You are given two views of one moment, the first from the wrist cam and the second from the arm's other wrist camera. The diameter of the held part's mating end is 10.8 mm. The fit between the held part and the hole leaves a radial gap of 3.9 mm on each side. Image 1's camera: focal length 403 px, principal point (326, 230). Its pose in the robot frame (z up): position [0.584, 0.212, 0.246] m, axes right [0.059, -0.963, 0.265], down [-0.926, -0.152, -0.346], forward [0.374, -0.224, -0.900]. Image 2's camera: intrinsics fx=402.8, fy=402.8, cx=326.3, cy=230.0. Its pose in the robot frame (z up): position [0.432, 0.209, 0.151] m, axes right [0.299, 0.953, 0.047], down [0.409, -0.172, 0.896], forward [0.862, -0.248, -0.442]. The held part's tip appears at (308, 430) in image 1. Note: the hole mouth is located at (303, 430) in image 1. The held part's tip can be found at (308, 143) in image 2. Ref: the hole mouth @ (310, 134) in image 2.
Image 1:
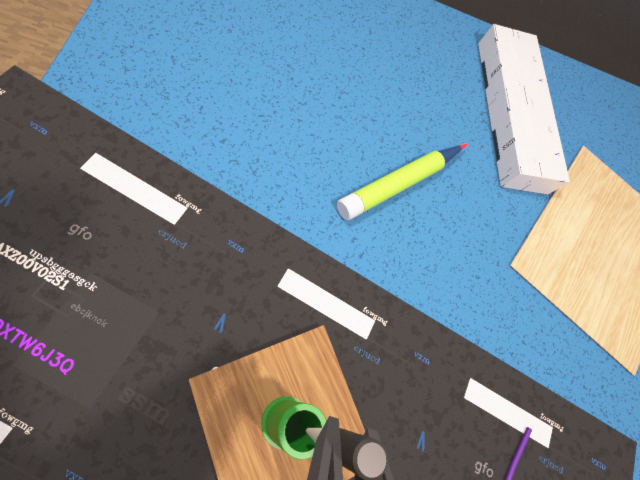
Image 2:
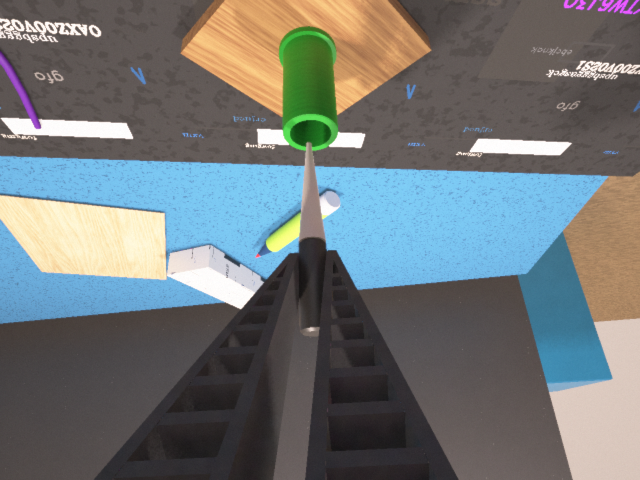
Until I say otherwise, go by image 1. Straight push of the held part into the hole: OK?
Yes. It's lined up and straight, so guide it straight in.
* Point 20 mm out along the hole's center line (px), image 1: (313, 435)
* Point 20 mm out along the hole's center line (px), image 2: (312, 171)
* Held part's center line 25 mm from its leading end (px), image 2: (310, 192)
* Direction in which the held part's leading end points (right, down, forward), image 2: [-0.05, -0.90, 0.44]
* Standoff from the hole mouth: 4.7 mm
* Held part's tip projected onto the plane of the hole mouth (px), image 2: (308, 135)
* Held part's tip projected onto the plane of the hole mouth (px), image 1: (306, 429)
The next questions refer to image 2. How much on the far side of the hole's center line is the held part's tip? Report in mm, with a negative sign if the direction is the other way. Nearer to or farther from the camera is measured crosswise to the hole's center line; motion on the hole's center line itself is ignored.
+0.9
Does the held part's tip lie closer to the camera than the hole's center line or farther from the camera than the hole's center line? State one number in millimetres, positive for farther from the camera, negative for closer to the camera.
+0.9
